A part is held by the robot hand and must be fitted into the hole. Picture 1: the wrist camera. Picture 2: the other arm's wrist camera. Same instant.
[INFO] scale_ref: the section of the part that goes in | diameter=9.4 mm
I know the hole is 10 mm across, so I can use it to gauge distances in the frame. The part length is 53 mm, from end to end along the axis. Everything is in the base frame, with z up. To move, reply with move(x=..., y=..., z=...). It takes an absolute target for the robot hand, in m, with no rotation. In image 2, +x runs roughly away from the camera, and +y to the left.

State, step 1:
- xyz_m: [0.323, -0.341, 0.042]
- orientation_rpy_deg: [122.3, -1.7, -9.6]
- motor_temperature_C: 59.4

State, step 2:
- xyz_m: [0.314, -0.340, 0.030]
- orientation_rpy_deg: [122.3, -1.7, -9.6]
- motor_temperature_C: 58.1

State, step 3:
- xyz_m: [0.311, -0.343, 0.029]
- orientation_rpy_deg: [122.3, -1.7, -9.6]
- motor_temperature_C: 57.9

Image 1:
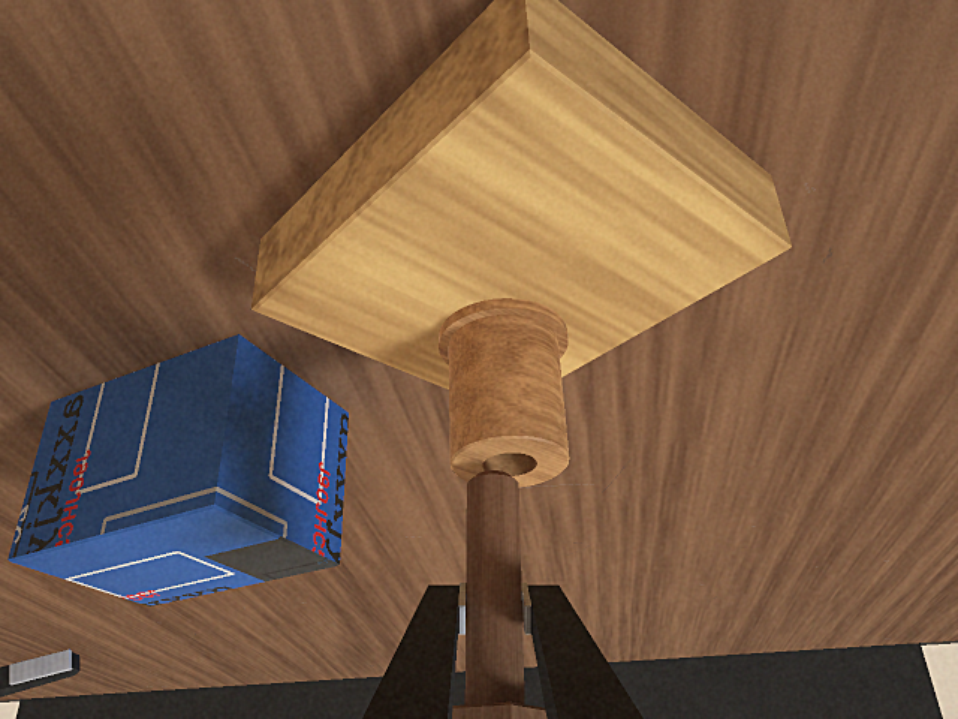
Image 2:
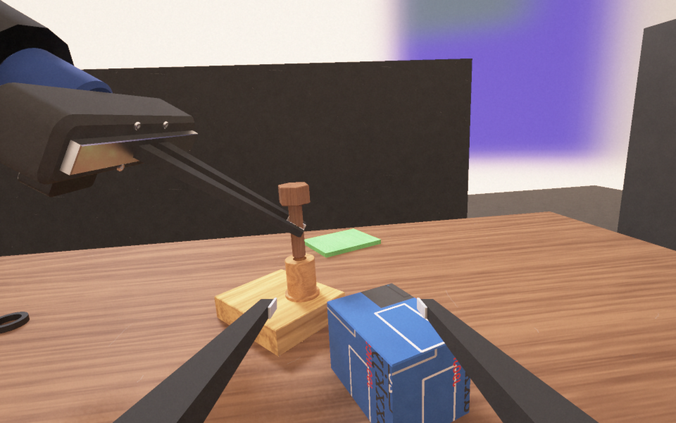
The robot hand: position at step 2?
[0.314, -0.340, 0.030]
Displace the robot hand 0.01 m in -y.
move(x=0.311, y=-0.353, z=0.029)
